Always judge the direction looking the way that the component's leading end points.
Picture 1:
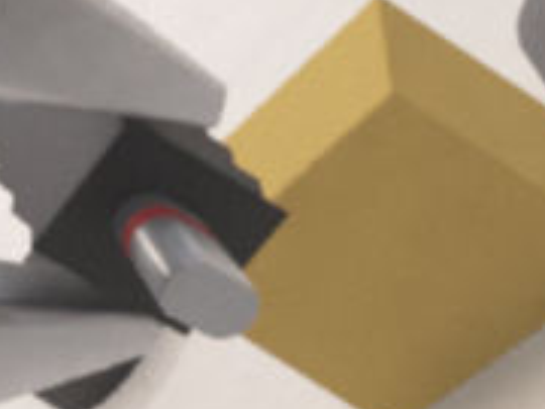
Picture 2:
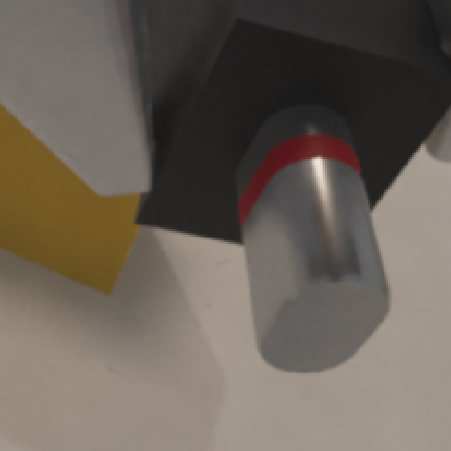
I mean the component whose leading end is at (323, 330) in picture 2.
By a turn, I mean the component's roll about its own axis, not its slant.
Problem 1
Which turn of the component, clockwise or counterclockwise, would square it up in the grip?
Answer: Clockwise

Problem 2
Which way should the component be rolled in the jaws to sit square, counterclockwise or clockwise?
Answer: Clockwise
